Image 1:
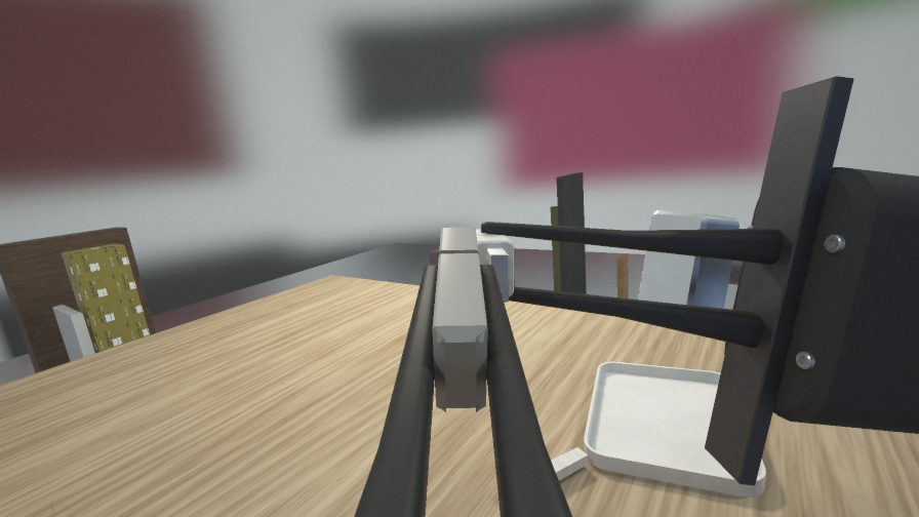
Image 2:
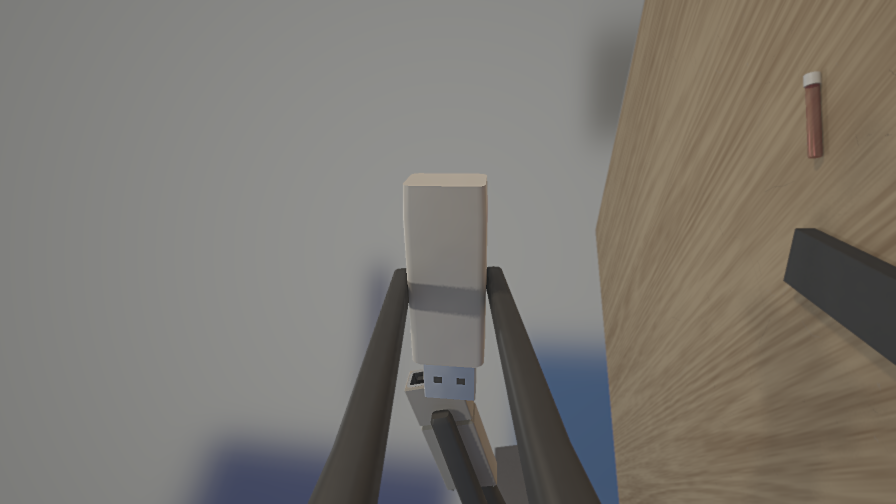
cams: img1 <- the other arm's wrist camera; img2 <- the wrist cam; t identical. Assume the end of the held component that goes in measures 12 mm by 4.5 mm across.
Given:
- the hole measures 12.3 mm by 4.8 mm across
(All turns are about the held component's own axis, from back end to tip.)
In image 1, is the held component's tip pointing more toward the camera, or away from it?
Toward
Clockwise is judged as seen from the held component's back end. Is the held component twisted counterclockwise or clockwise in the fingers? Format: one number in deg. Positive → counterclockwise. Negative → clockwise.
-8
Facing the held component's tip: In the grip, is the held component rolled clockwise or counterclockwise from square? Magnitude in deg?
8° counterclockwise
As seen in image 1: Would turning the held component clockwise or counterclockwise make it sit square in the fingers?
Clockwise
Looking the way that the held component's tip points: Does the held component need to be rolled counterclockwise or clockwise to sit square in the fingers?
Counterclockwise
